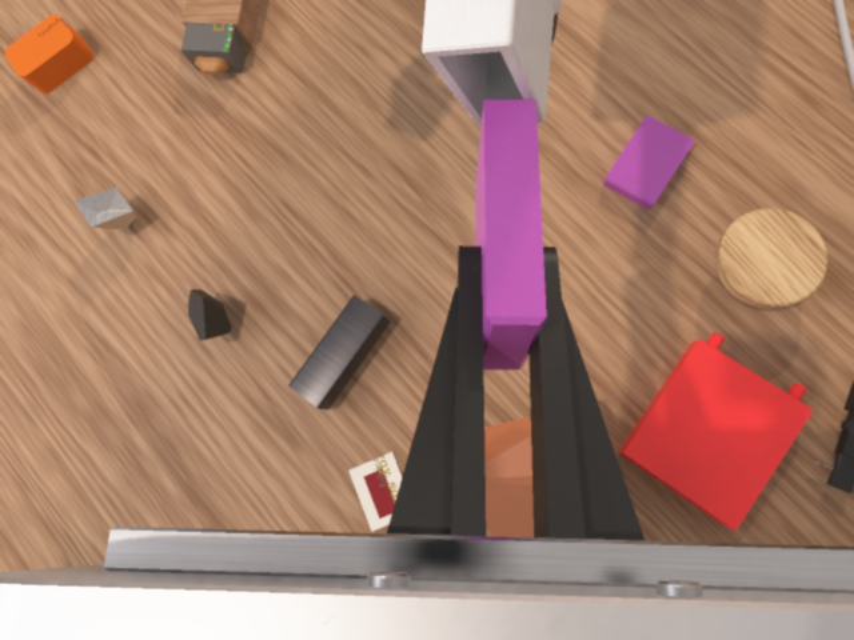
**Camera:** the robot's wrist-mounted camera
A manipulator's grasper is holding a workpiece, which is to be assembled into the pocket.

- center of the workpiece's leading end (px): (502, 144)
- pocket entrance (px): (490, 91)
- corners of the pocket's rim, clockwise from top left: (437, 56), (500, 51), (533, 119), (483, 121)
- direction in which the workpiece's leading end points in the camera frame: [0.03, -0.94, 0.34]
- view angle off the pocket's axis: 68 deg
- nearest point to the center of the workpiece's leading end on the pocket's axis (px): (488, 117)
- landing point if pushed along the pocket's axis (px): (504, 121)

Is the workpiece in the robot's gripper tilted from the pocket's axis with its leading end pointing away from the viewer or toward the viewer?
away

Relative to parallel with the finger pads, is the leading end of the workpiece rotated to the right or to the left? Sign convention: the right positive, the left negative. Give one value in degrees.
0

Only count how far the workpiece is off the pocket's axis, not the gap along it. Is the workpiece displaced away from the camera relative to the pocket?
Yes

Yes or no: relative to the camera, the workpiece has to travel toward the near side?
Yes

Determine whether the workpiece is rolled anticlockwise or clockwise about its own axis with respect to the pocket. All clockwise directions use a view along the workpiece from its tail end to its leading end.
clockwise

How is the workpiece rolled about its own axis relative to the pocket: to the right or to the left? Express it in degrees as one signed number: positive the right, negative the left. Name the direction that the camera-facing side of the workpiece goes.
17

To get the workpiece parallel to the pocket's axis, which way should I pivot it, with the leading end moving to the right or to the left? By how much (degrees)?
right, 5 deg

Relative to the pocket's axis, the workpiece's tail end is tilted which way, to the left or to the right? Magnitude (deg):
right, 5 deg
